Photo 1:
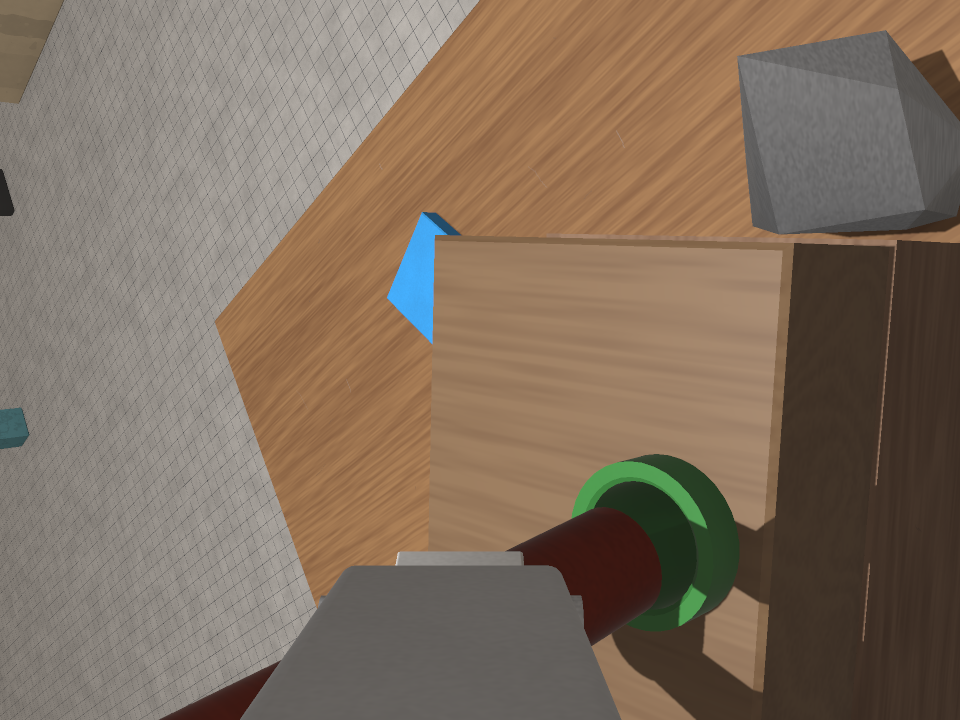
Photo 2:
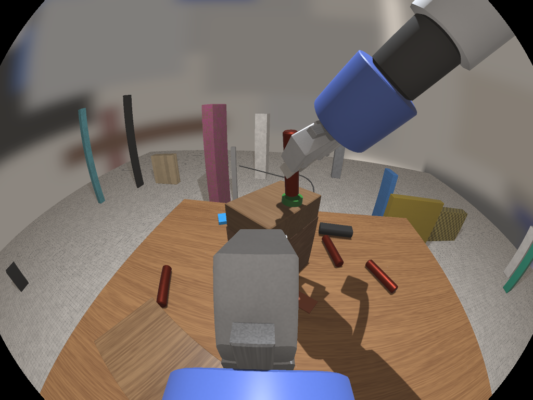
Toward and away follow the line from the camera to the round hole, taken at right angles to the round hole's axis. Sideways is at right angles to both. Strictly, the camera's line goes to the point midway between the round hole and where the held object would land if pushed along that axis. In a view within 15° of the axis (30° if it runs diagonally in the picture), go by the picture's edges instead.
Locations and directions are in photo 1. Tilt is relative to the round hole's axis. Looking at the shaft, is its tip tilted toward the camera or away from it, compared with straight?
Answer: toward
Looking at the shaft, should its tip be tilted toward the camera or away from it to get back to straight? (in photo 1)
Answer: away
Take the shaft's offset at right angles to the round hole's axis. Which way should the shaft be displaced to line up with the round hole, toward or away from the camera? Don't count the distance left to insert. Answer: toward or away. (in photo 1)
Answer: toward
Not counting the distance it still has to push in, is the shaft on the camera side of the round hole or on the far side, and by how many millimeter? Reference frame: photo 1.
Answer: On the far side, 1.0 mm.
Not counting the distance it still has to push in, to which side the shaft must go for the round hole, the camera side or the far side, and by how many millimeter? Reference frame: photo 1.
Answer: To the camera side, 1.0 mm.
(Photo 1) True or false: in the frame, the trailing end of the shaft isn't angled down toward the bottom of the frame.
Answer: False
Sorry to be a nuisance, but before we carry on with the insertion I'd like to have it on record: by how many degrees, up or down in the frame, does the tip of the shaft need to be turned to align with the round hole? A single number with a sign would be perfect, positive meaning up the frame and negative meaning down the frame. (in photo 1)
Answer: -6°
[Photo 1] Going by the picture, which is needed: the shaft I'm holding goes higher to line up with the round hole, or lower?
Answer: higher
